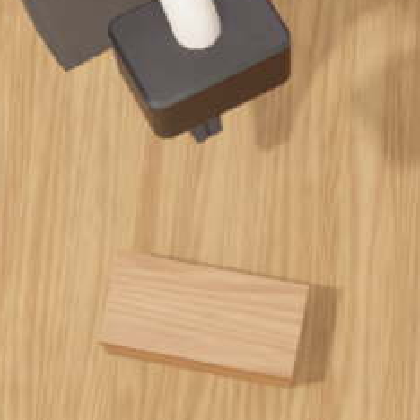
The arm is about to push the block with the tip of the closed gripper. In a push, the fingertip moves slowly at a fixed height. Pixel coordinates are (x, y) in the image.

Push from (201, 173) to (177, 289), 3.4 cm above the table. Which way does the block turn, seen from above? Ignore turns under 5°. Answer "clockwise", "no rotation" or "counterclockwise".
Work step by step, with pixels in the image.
In the image, it goes mostly down.
The center of mass is at (205, 321). Projected to the push's height, it's at (204, 316).
The push's line passes left of the center of mass.
Pushing down, left of the center of mass, turns it counterclockwise.
Answer: counterclockwise
